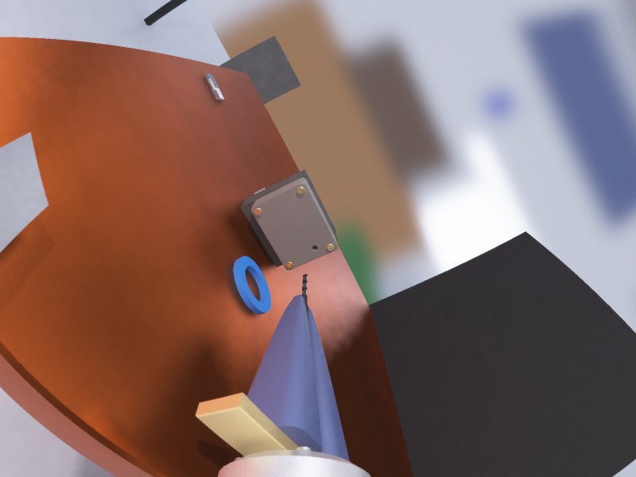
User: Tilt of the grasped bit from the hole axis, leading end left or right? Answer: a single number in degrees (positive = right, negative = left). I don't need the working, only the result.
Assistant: +1

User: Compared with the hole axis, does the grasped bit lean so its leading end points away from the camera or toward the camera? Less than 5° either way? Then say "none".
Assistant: none

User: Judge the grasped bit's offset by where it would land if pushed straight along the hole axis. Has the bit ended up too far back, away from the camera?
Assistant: Yes

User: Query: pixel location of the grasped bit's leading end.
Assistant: (305, 275)

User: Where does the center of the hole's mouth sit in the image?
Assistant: (314, 248)

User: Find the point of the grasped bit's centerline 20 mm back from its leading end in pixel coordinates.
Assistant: (304, 289)

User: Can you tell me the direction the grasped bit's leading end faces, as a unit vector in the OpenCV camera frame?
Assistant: [0.00, -0.40, 0.92]

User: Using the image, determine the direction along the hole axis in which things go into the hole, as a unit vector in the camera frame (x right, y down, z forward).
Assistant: [-0.01, -0.42, 0.91]

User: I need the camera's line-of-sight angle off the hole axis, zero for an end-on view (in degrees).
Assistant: 26

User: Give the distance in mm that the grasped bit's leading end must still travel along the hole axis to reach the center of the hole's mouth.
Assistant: 38 mm

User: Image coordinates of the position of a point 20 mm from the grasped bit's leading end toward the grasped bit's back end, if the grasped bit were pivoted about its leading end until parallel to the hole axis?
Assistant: (305, 290)
